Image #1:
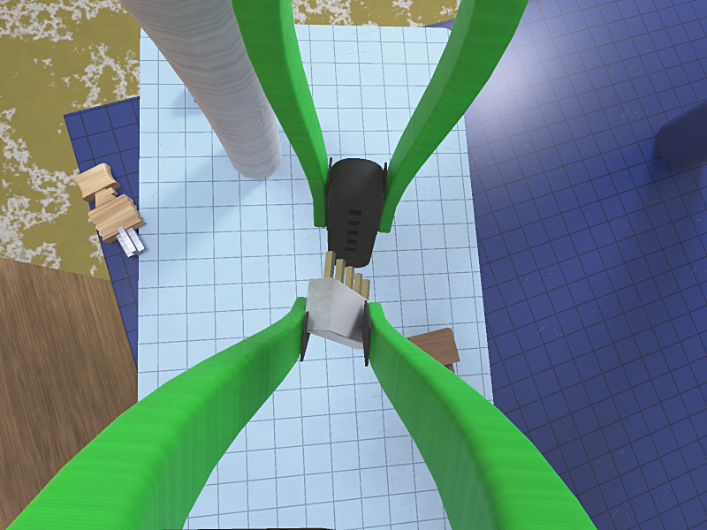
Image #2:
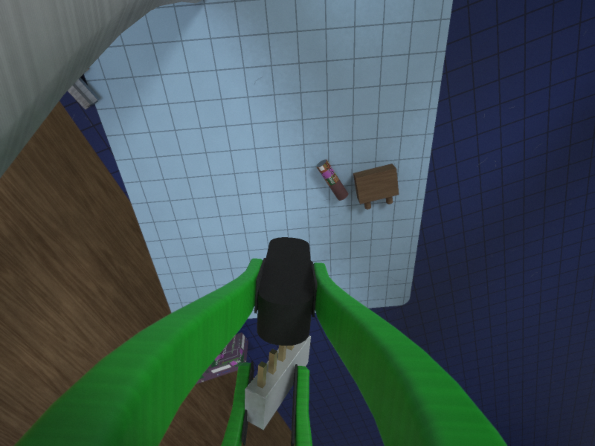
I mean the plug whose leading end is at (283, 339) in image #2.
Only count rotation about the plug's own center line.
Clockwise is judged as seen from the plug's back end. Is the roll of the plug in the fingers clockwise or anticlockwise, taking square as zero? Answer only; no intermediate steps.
anticlockwise
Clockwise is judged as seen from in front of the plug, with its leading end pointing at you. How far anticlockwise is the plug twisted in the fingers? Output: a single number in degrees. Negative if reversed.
-26
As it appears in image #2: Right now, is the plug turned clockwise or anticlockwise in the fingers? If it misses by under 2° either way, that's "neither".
clockwise
